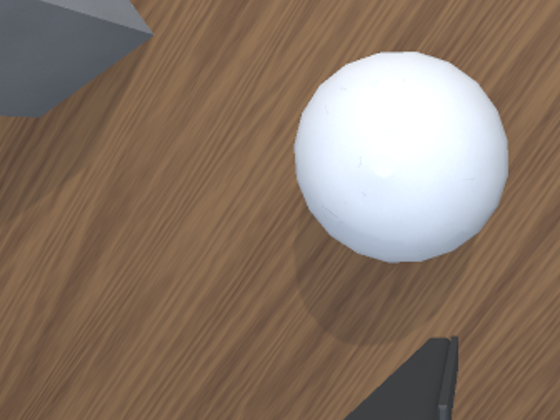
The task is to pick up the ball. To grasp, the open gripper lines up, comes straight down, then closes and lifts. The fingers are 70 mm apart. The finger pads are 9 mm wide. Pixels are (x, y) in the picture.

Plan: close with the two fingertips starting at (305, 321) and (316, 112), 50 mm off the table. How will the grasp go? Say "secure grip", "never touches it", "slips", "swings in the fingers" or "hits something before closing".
hits something before closing
